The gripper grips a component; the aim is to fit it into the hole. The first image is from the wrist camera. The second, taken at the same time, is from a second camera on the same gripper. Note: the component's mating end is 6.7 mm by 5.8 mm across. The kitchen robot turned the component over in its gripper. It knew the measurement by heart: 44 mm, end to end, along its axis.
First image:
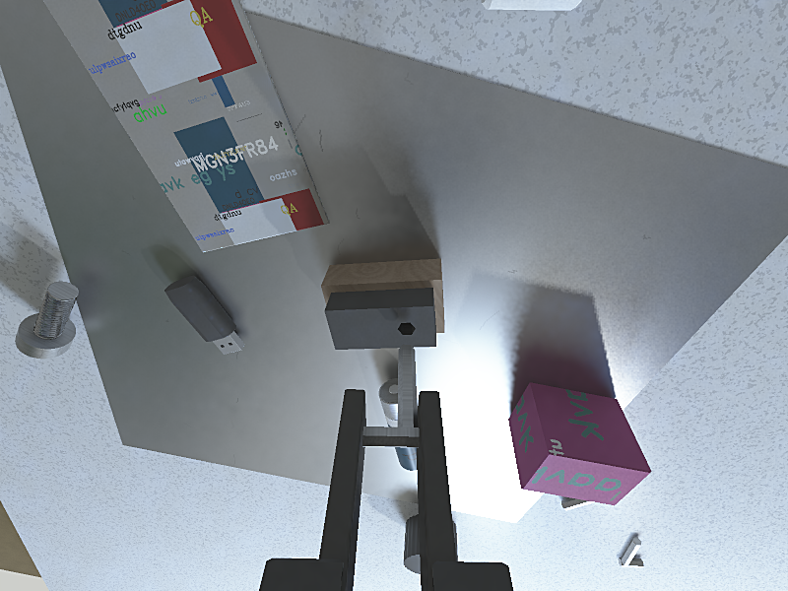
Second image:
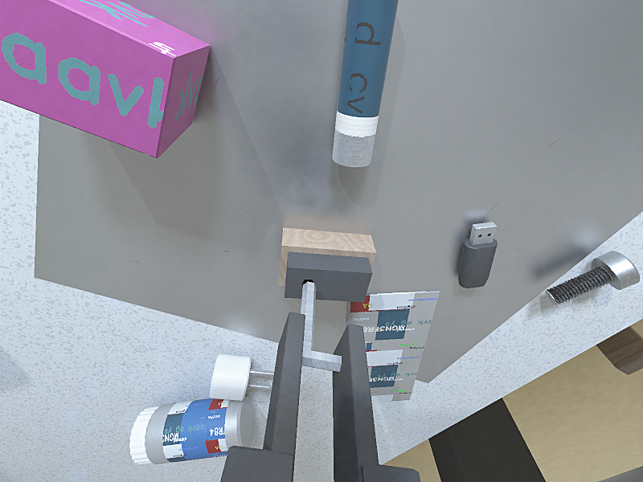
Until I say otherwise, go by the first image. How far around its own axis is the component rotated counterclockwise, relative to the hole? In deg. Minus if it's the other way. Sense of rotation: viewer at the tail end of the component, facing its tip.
-8
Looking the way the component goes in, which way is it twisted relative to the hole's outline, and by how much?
Clockwise, 8°
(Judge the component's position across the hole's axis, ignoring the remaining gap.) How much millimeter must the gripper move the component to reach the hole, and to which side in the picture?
0.7 mm to the left
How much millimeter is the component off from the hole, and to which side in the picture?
0.7 mm to the right
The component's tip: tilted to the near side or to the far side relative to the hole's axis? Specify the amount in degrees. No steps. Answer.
Far side, 1°
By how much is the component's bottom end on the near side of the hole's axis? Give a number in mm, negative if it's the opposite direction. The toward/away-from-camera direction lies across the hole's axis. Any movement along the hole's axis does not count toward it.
-5.1
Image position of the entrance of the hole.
(406, 328)
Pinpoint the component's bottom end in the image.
(406, 349)
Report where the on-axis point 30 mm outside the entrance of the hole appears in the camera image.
(401, 385)
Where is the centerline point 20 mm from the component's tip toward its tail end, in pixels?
(407, 387)
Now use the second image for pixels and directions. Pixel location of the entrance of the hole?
(308, 284)
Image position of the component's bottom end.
(309, 285)
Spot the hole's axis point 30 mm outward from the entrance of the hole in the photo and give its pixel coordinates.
(309, 330)
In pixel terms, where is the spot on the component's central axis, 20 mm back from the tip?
(307, 317)
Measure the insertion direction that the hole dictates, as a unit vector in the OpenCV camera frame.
[-0.06, -0.58, 0.81]
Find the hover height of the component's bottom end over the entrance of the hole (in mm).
6.6 mm
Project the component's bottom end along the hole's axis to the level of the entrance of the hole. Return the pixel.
(309, 276)
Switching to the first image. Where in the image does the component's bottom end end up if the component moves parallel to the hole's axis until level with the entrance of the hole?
(407, 338)
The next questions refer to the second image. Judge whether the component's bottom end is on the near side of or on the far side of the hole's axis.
Near side
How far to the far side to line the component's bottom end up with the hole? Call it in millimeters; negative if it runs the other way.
5.1
